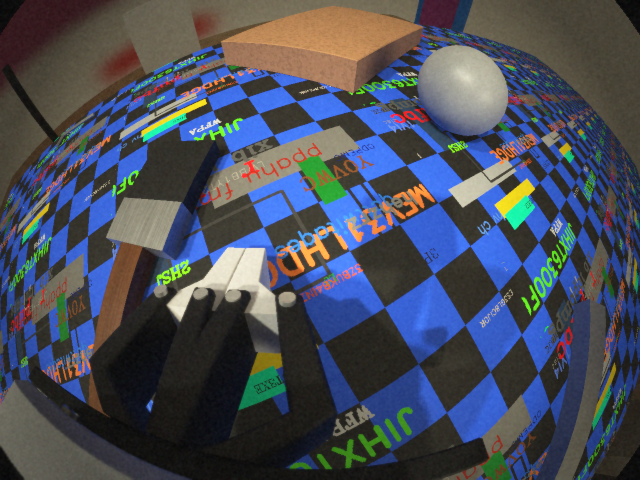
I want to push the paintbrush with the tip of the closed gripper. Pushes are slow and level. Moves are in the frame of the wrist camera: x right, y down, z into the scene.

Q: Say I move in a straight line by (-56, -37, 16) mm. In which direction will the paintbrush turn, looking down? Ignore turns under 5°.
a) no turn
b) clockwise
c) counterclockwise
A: c

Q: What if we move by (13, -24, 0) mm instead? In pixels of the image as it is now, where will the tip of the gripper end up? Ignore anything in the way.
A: (279, 208)

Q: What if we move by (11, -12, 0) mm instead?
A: (274, 238)

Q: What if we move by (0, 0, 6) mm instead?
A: (253, 265)

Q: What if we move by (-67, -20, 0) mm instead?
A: (131, 222)
